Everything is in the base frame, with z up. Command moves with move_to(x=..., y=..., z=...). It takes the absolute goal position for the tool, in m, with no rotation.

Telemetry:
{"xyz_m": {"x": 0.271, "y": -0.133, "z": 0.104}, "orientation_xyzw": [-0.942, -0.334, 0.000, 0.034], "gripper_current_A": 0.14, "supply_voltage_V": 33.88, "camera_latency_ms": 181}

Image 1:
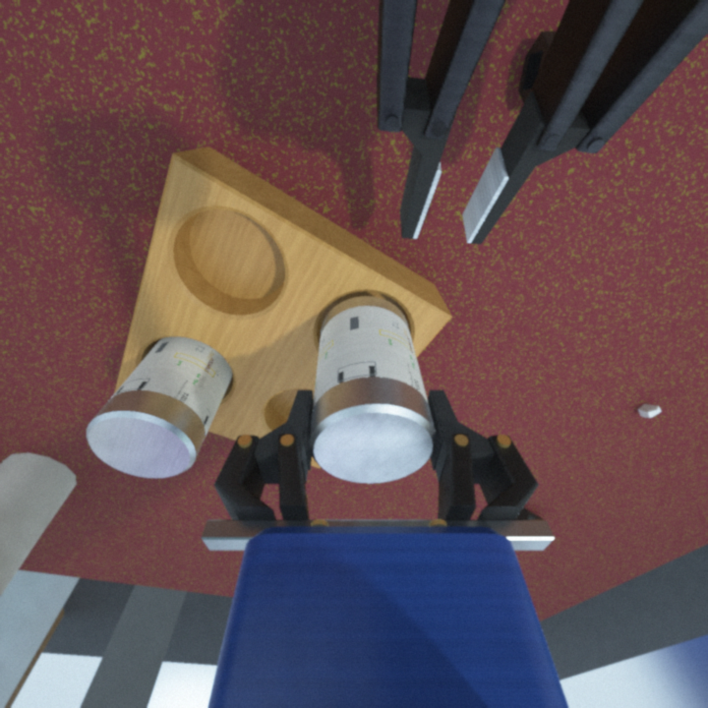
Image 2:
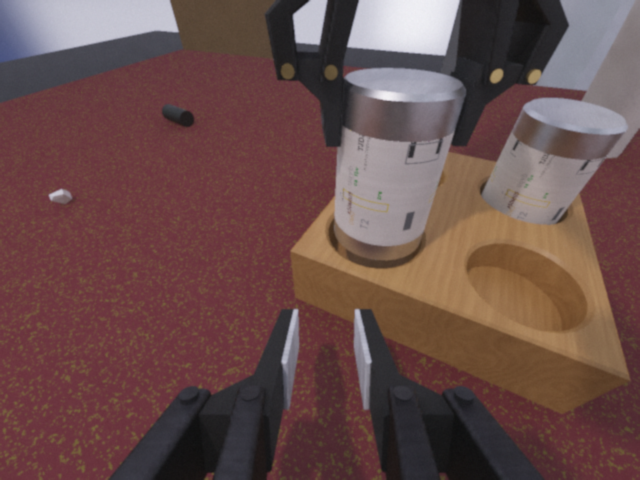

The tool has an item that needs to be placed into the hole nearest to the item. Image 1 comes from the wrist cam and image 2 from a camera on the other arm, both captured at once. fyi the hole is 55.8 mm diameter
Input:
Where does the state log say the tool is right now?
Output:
{"x": 0.271, "y": -0.133, "z": 0.104}
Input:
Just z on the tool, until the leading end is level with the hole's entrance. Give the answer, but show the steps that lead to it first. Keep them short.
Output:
Now at {"x": 0.271, "y": -0.133, "z": 0.104}
Move by {"x": 0.000, "y": 0.000, "z": -0.001}
x: 0.271 + 0.000 = 0.271
y: -0.133 + 0.000 = -0.133
z: 0.104 - 0.001 = 0.103
Answer: move_to(x=0.271, y=-0.133, z=0.103)
